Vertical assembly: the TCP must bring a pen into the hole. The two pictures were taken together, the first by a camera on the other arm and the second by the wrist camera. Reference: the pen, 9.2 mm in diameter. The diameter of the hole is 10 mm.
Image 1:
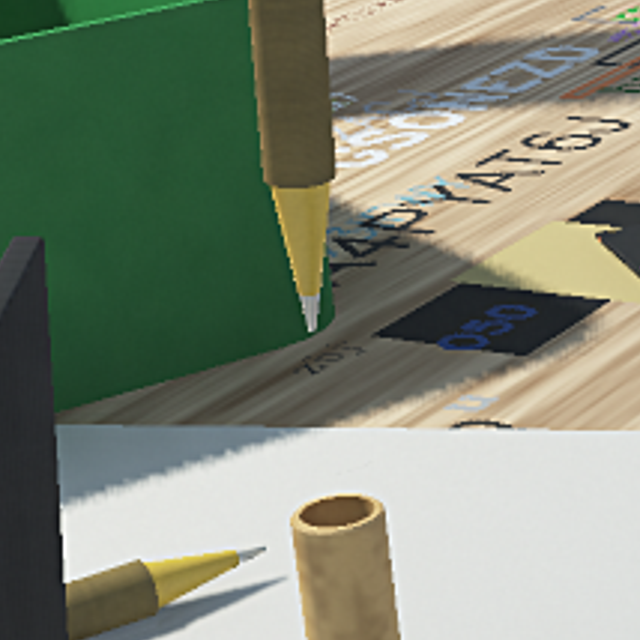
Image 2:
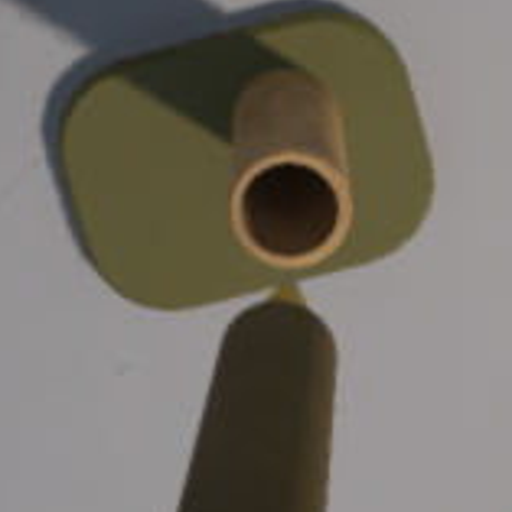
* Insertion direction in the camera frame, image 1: [0.09, 0.95, 0.30]
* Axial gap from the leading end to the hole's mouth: 26.2 mm
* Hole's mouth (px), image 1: [337, 511]
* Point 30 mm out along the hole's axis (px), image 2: [291, 314]
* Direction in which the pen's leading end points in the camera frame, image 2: [0.10, -0.14, 0.98]
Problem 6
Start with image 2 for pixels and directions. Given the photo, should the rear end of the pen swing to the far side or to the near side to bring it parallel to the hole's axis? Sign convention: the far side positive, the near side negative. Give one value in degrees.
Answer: 3
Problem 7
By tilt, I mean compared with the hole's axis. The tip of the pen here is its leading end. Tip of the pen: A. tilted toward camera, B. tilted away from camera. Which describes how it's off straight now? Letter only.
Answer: B
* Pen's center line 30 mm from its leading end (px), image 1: [294, 107]
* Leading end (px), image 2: [290, 281]
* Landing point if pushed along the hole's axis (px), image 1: [336, 516]
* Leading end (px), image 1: [312, 329]
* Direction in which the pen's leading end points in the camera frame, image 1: [0.04, 0.93, 0.36]
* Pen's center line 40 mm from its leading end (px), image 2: [263, 444]
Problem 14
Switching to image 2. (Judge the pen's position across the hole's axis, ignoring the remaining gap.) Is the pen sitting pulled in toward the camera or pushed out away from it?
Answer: Pulled in toward the camera, 1.7 mm.
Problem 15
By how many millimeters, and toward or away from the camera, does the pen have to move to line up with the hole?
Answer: 1.7 mm away from the camera.
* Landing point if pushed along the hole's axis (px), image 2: [288, 194]
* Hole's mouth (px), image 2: [289, 210]
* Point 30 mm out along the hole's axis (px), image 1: [309, 298]
